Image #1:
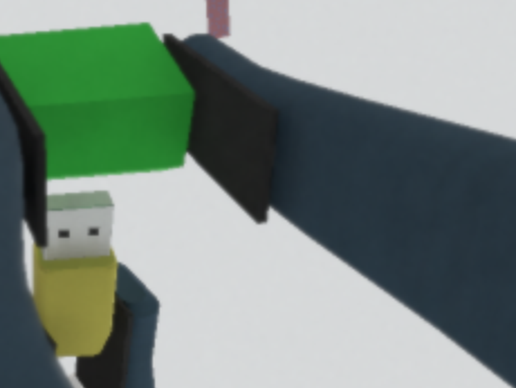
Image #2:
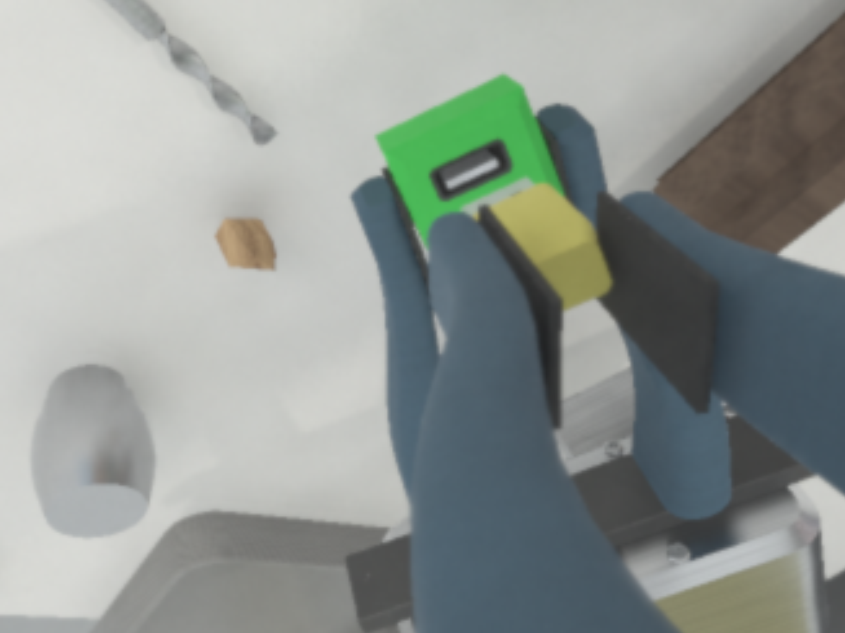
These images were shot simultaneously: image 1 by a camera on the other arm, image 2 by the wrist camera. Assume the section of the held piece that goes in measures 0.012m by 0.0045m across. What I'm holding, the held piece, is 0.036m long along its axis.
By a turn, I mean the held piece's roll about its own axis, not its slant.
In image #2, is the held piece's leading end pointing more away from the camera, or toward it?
away
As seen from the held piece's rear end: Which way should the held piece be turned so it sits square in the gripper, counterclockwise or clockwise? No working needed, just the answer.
clockwise
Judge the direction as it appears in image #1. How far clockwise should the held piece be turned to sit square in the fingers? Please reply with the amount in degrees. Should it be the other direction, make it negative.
-20
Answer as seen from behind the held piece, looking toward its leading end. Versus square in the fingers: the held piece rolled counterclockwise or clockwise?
counterclockwise
